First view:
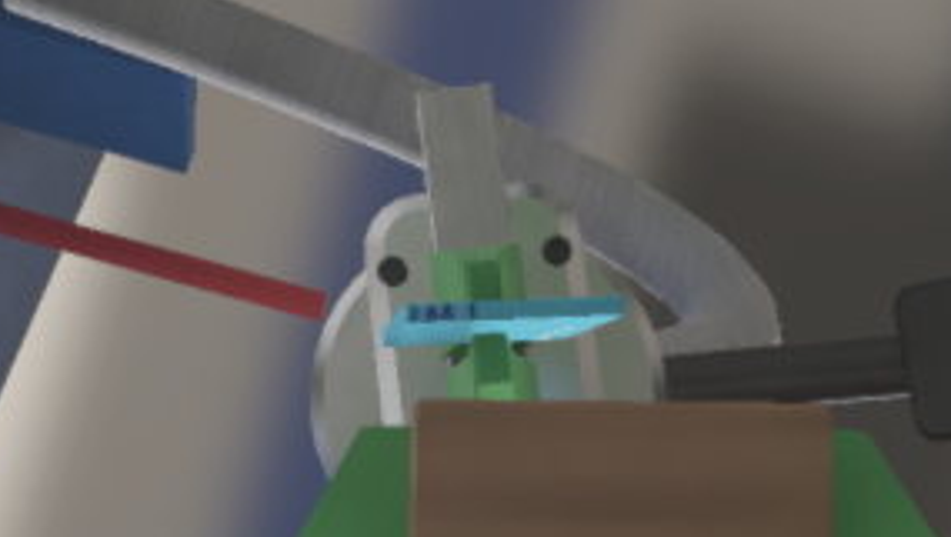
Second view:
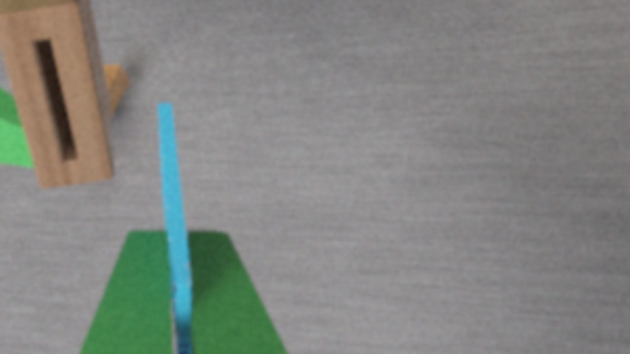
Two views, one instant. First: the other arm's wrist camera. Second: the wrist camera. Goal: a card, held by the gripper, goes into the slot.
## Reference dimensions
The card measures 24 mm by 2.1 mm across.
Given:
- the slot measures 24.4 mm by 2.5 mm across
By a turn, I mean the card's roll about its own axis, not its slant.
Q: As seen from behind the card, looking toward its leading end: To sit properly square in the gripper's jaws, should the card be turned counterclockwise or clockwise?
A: clockwise

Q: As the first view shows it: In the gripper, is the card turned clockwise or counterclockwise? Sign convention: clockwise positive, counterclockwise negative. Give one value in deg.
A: 4

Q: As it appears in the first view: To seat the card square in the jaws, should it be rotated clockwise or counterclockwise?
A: counterclockwise
